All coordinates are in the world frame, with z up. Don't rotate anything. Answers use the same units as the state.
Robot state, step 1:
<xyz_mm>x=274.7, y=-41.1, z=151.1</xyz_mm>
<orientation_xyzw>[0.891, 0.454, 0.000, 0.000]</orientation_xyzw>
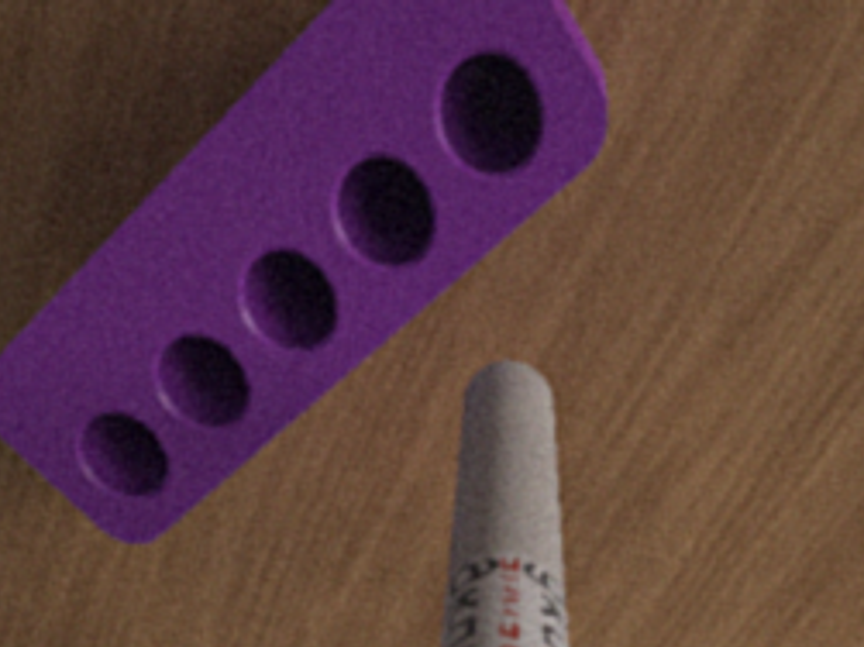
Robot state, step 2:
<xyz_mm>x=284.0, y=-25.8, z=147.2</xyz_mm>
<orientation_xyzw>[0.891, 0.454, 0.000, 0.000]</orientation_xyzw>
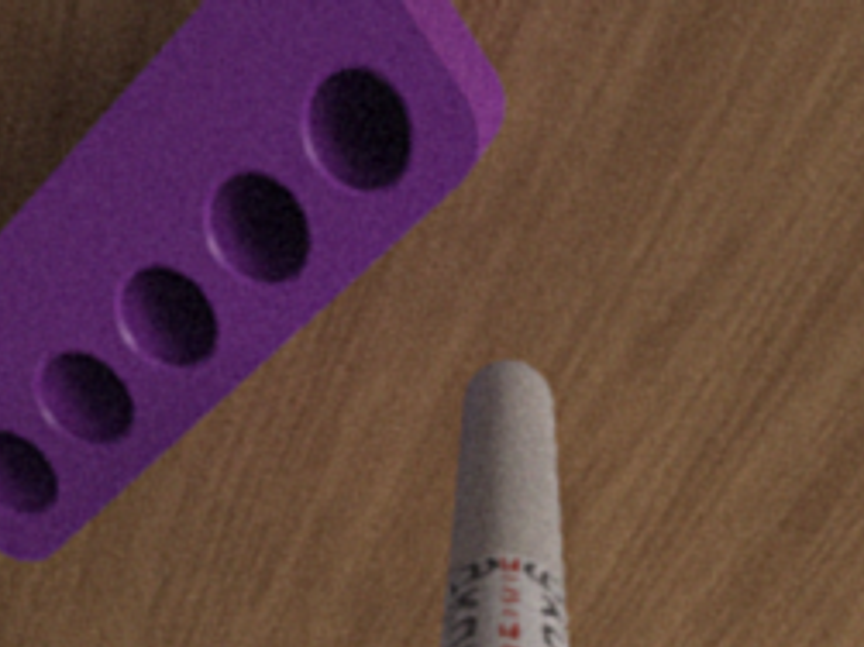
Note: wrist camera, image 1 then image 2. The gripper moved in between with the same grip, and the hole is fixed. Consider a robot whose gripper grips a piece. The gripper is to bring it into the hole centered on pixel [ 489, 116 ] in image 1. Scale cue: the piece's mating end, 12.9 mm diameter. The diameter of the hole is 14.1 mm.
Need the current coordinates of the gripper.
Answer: x=284.0, y=-25.8, z=147.2
